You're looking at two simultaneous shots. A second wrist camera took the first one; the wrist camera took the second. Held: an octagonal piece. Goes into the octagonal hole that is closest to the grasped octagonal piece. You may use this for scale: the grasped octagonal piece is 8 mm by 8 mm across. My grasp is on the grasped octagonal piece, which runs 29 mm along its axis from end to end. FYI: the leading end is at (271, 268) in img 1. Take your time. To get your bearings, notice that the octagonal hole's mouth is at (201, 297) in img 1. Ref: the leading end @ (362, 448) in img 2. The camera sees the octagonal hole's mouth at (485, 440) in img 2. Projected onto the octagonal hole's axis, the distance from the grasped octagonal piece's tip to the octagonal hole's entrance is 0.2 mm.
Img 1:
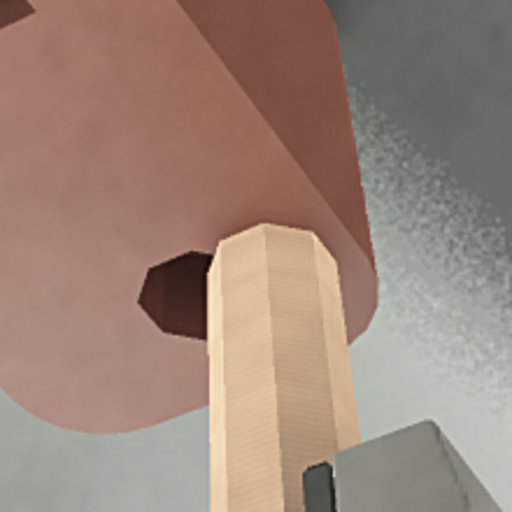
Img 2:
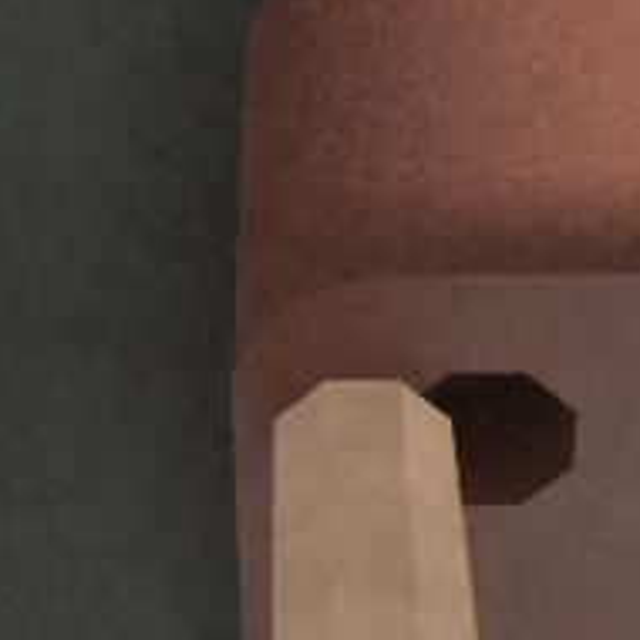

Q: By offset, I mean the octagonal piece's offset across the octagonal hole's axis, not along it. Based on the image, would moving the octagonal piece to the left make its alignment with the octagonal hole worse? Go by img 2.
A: Yes

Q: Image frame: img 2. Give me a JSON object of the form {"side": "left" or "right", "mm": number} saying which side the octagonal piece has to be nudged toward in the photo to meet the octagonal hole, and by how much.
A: {"side": "right", "mm": 5.6}
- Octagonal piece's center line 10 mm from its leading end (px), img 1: (283, 423)
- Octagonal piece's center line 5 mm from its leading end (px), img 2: (367, 546)
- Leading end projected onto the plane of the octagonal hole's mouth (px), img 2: (362, 443)
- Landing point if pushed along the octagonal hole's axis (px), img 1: (271, 265)
